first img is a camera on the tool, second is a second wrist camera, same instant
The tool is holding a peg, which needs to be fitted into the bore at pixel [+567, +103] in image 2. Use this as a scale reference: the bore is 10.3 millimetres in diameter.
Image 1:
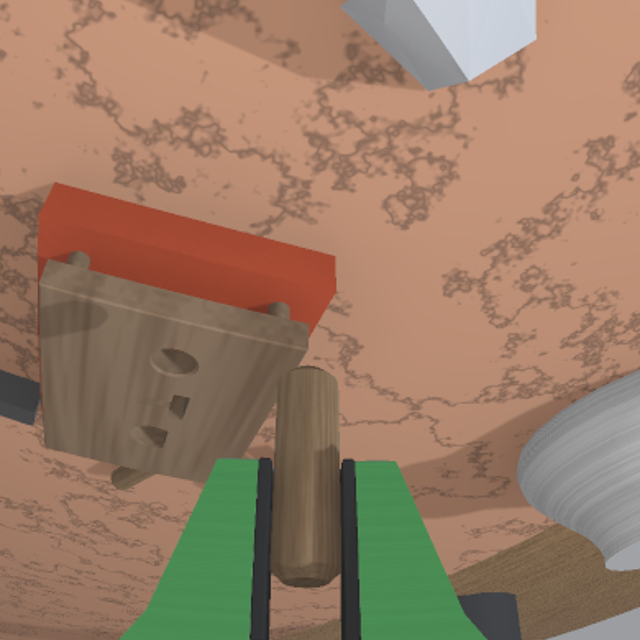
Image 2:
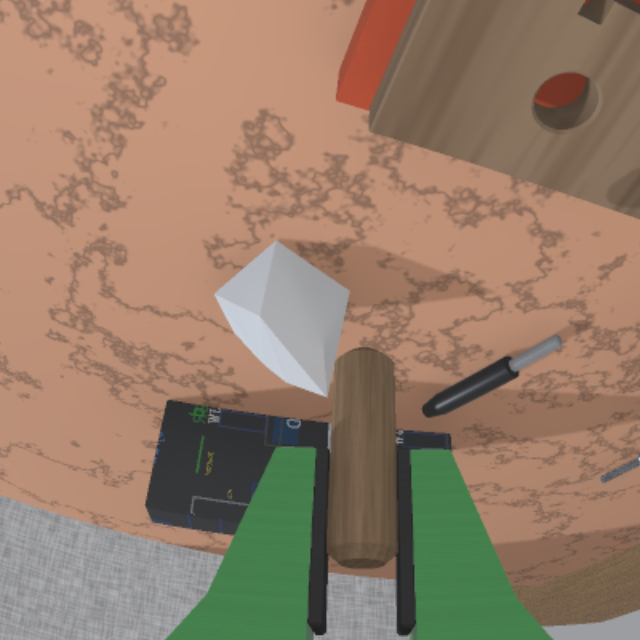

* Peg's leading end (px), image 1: x=308, y=376
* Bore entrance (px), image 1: x=174, y=363
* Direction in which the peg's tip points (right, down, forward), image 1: [-0.01, -0.68, 0.73]
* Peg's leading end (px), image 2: x=364, y=357
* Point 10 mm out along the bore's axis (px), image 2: x=585, y=141
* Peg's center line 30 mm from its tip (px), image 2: x=362, y=545
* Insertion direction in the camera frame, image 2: [-0.01, -0.68, 0.73]
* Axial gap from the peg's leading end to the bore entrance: 23.2 mm
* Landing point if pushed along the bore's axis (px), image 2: x=366, y=250
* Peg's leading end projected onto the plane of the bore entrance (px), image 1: x=310, y=267
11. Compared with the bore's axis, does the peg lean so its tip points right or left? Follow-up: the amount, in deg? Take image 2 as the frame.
0°
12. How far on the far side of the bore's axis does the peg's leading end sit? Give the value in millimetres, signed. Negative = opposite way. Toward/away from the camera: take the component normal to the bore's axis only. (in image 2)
+24.4
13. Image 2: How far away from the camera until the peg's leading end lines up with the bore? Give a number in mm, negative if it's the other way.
-24.4
